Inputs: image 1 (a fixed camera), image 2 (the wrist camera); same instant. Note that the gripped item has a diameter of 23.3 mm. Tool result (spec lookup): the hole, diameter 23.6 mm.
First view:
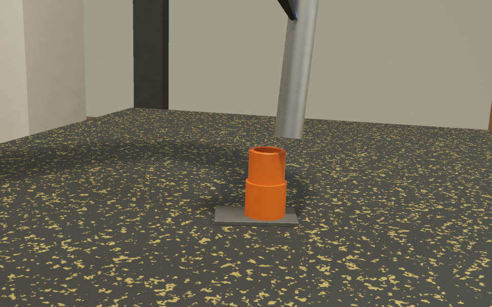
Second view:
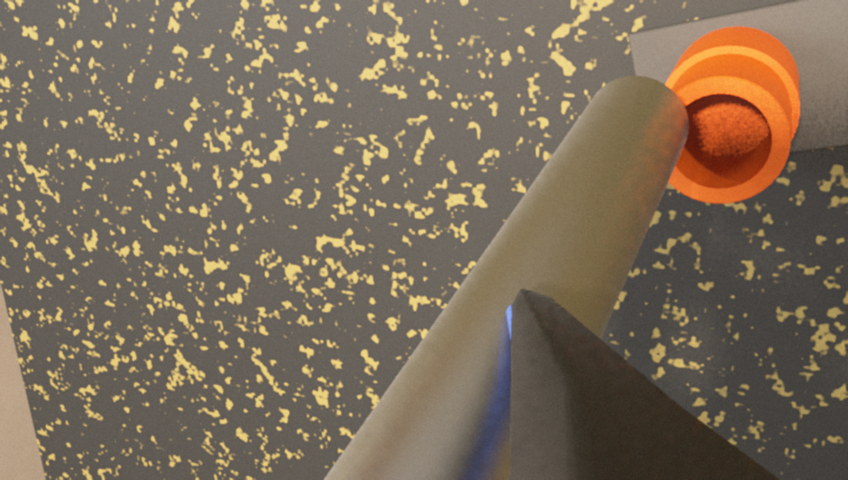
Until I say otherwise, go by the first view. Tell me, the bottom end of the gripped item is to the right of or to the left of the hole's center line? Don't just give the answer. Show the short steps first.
Tip at (288, 137), hole at (267, 150)
Gap along the axis ≈ 13.6 mm
Pushed straight in, it lands at (287, 153)
Its miss has a component of 19.8 px to the right
Scale that way ≈ 1.18 px/mm
Offset = 19.8 / 1.18 = 16.8 mm
Answer: right

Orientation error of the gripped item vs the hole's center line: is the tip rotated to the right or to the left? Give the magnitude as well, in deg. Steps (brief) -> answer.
Tip at (288, 137)
50 mm back along its center line: (295, 76)
If it were straight, that would be at (291, 76)
The difference has a component of 4.3 px to the right
At about 1.23 px/mm, that's 4.3 / 1.23 = 3.5 mm
Its tail end leans asin(3.5 / 50) = 4° that way, so its tip points to the left
Answer: left, 4 degrees

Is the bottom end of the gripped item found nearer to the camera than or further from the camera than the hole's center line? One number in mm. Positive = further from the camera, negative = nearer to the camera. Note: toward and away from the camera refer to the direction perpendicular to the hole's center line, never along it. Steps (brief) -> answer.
The first view: tip at (288, 137), hole at (267, 150)
The second view: tip at (636, 124), hole at (719, 142)
Let g be the gap along the axis, d the offset away from the first view's camera, and s the offset to the right in the first view
s ≈ 16.7 mm
In the first view it looks 11.5 mm out along the axis: 0.98 g + 0.2 d = 11.5
In the second view it looks -0.1 mm out along the axis: 0.28 g + 0.92 d + 0.27 s = -0.1
Solving: g = 13.6 mm, d = -9.1 mm
Answer: -9.1

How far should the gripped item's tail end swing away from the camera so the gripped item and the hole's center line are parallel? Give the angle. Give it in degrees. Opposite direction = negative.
-7
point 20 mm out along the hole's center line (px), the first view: (268, 126)
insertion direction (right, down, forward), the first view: [-0.03, 0.98, 0.21]
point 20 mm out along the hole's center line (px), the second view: (712, 167)
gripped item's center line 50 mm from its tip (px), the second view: (578, 227)
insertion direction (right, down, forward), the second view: [0.36, -0.37, 0.85]
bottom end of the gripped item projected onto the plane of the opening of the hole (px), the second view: (645, 109)
